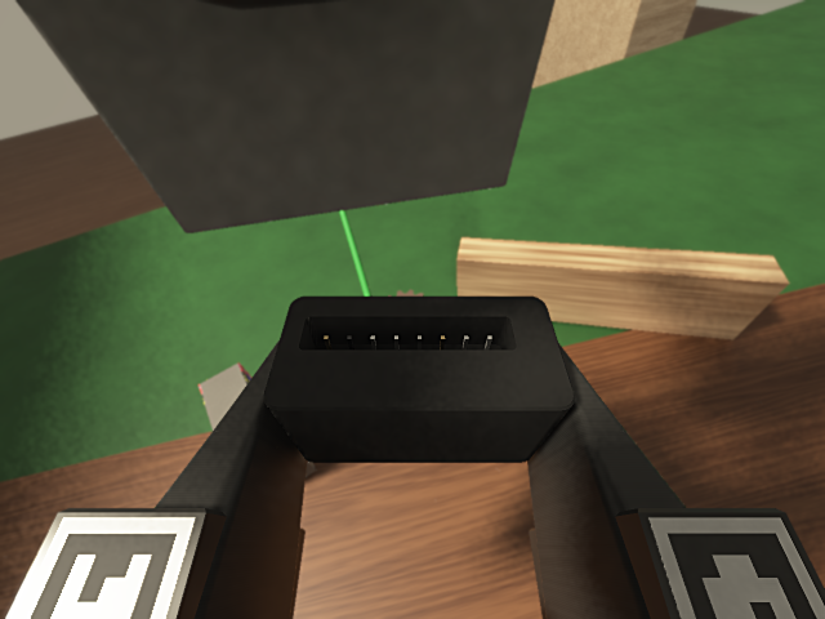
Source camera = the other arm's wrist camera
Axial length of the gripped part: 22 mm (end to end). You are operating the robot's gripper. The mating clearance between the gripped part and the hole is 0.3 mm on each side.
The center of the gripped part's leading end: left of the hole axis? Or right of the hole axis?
left
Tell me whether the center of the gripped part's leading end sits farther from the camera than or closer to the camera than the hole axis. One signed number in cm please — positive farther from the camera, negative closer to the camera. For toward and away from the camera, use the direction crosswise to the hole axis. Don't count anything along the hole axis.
0.12
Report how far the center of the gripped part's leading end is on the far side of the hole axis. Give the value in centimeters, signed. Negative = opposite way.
0.12
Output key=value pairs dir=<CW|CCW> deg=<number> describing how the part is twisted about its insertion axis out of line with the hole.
dir=CCW deg=13
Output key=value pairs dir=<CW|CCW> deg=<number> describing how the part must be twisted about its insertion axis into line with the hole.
dir=CW deg=13
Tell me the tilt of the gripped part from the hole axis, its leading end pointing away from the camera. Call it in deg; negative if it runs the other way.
7
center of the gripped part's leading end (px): (351, 191)
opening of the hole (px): (407, 332)
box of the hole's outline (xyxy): [297, 316, 517, 350]
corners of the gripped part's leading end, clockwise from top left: (191, 195), (488, 154), (507, 187), (184, 236)
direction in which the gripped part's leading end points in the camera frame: [0.00, 0.54, 0.84]
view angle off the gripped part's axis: 52°
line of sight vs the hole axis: 37°
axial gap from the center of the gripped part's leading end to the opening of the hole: 2.72 cm
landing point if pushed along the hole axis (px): (371, 330)
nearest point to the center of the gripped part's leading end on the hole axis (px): (405, 194)
